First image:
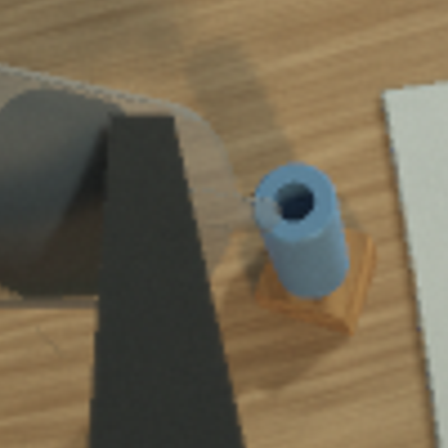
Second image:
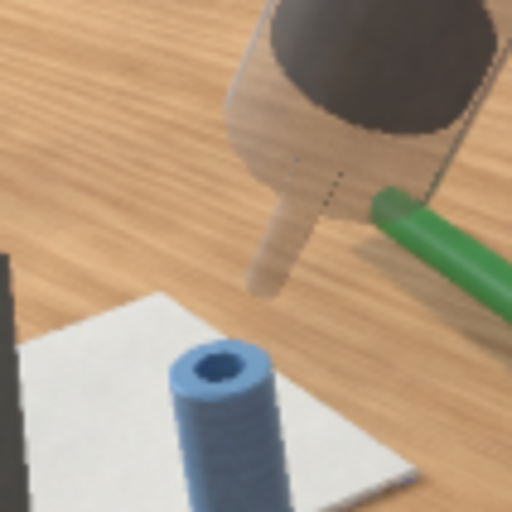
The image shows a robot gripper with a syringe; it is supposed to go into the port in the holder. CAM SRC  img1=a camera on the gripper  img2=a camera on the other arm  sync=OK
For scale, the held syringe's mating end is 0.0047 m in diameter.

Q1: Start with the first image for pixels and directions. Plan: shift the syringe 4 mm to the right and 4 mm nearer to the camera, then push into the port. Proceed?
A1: No. That move goes the wrong way. Tilt the syringe's back end 29 degrees to the right and 7 degrees further from the camera, pivoting on its tip. Move the syringe 4 mm to the right and 4 mm further from the camera. Then push it straight in.
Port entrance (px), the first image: (293,201)
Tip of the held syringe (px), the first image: (267,215)
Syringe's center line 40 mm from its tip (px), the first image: (36,192)
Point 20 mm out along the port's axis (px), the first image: (275,140)
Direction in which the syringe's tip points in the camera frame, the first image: [0.62, 0.22, 0.75]
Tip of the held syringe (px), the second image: (262,285)
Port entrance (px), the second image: (219,367)
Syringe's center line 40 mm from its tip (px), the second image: (393,11)
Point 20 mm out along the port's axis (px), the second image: (194,203)
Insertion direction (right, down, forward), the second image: [0.16, 0.91, 0.39]
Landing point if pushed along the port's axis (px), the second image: (272,361)
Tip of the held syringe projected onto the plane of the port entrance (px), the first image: (276,240)

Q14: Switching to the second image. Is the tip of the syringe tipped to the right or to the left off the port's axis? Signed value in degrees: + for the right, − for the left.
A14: -22

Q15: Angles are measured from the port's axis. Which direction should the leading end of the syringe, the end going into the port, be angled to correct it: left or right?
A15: right
